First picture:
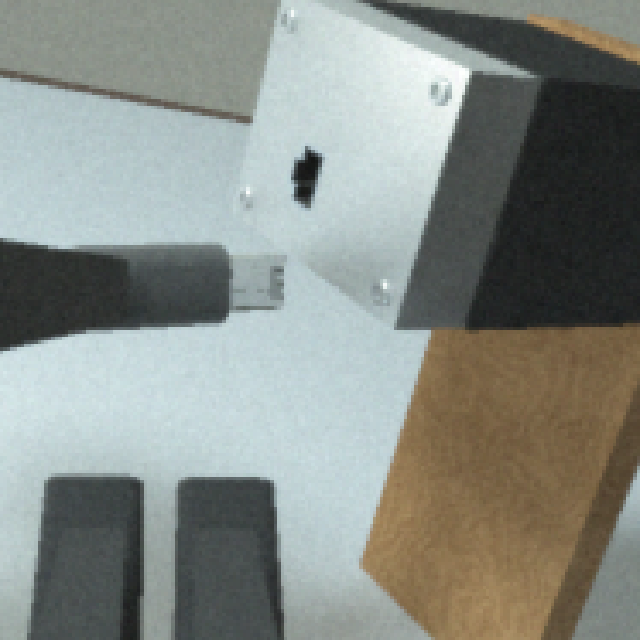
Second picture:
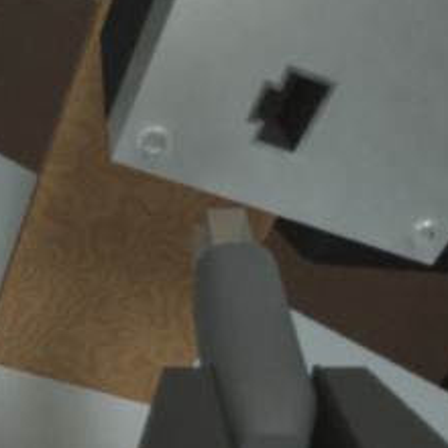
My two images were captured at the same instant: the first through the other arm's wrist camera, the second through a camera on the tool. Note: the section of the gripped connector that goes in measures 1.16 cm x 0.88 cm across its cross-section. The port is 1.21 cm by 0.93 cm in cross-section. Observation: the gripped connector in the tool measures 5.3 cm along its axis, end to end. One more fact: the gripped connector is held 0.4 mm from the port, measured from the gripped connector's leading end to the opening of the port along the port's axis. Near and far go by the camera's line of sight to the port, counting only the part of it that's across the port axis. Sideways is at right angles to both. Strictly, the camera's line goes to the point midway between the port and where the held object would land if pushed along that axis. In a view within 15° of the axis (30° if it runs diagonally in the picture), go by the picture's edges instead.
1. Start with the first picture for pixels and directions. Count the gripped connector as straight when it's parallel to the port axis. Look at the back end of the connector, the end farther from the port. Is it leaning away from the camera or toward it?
Away
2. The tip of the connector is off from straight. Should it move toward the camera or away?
away
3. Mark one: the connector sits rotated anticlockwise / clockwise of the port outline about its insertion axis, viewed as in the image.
anticlockwise
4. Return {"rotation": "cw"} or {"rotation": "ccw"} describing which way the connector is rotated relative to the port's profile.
{"rotation": "ccw"}
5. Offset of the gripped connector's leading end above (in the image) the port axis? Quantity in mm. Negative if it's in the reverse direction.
-22
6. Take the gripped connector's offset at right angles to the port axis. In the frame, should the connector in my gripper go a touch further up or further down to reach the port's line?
up
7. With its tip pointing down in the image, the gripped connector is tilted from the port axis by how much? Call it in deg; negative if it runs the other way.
-2
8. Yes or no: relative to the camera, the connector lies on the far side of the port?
Yes
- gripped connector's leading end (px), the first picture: (276, 280)
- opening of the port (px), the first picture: (308, 178)
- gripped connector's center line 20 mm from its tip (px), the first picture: (196, 284)
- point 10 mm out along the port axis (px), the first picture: (268, 176)
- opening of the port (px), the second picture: (292, 113)
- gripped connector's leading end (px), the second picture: (222, 236)
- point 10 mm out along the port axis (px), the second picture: (307, 138)
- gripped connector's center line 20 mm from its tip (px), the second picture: (236, 303)
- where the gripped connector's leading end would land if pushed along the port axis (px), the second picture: (221, 234)
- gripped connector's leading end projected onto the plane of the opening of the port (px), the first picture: (278, 280)
